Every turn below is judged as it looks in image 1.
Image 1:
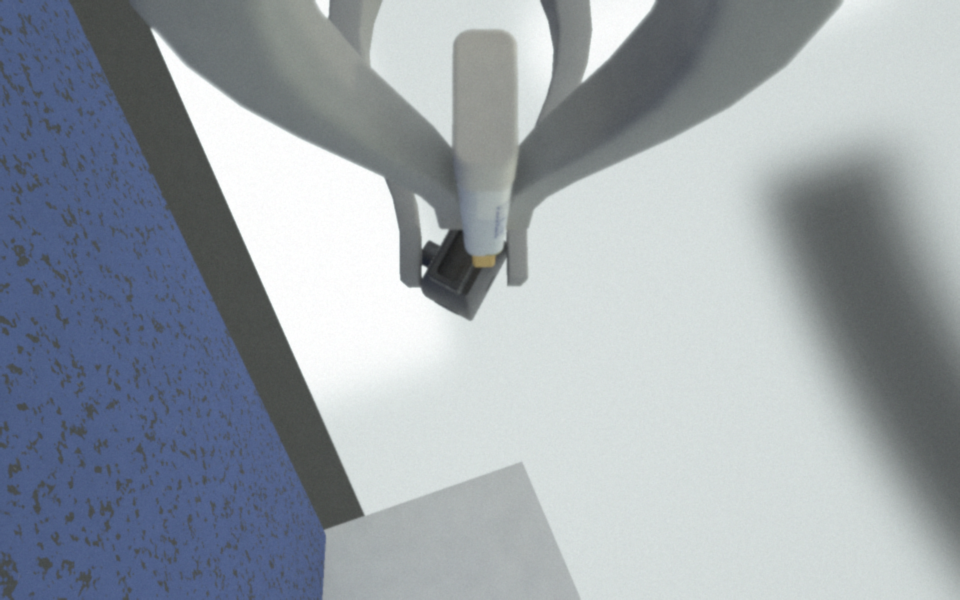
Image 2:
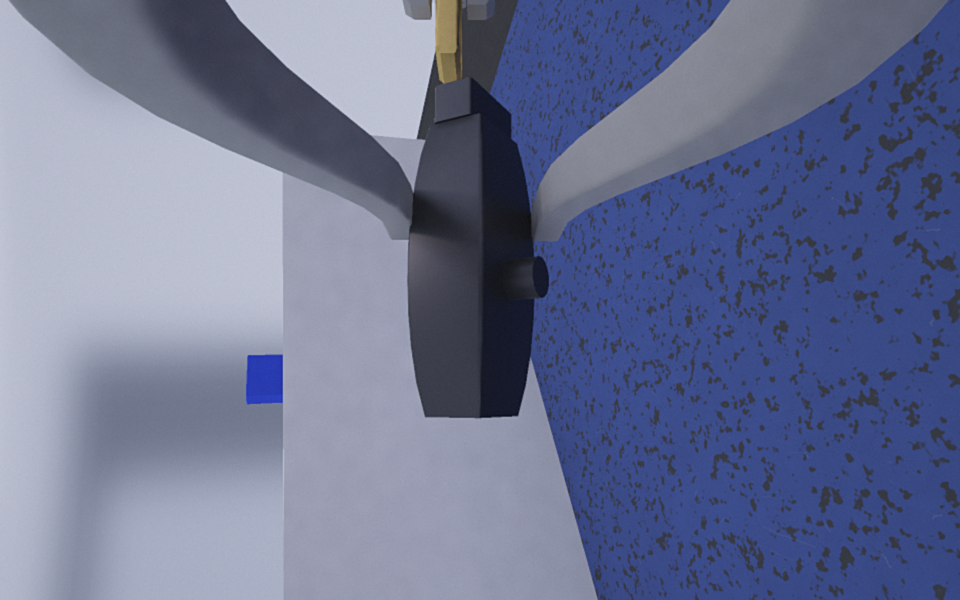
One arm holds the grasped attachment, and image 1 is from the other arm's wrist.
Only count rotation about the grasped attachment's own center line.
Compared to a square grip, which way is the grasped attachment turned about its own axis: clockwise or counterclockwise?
clockwise

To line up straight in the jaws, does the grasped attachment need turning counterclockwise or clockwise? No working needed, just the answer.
counterclockwise

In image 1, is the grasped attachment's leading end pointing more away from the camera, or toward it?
toward
